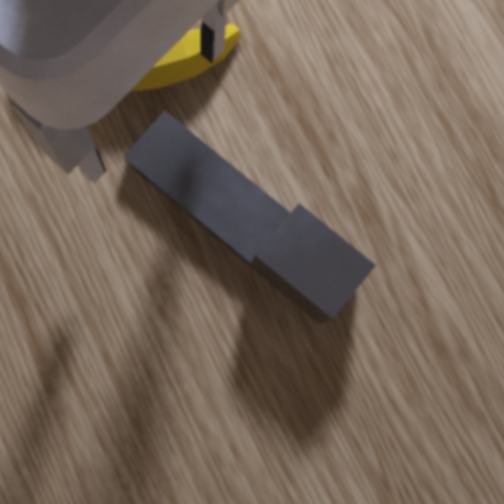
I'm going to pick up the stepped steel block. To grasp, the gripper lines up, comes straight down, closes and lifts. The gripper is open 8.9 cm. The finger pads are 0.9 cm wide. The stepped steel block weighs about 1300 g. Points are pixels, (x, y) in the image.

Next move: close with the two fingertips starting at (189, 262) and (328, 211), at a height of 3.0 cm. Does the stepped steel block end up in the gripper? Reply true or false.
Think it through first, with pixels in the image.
Way in: clear.
The fingers overlap it by 1.4 cm from their tips.
They meet a corner or a slope.
That's too steep for friction to hold.
Answer: false
